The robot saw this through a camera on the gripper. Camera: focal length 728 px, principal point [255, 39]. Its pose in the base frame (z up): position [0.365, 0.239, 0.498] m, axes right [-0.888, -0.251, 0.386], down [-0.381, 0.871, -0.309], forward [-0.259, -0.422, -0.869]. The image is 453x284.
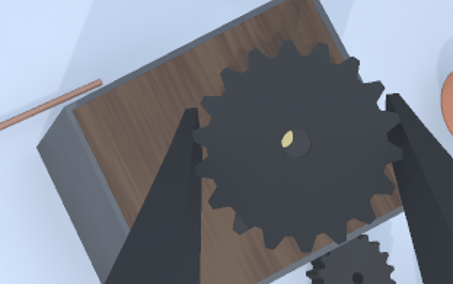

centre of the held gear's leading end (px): [296, 142]
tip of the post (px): [282, 136]
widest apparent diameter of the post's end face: 21 px
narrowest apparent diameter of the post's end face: 20 px
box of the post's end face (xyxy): [272, 126, 292, 147]
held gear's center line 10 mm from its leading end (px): [296, 144]
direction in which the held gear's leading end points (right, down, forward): [0.04, 0.11, 0.99]

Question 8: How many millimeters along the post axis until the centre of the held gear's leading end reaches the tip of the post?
Unclear from nearly end-on: roughly 30 to 50 mm. A side view would settle it.
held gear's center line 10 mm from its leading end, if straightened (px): [298, 143]
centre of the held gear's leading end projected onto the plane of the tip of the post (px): [287, 138]

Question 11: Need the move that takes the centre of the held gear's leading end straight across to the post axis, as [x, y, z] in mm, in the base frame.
[1.4, -0.2, -0.4]

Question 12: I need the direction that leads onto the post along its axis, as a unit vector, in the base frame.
[-0.31, -0.32, -0.90]

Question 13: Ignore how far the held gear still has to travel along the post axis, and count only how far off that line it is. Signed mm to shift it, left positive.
1.4 mm

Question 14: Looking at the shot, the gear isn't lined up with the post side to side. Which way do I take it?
Left

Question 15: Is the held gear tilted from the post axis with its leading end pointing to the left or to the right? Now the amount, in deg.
right, 2 degrees

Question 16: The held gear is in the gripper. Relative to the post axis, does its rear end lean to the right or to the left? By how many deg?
left, 2 degrees

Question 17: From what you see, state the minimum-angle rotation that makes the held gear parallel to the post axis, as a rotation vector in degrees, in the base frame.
[1, -2, 0]

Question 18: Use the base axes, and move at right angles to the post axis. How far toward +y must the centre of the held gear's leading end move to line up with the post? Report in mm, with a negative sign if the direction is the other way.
-0.2
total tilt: 2 degrees
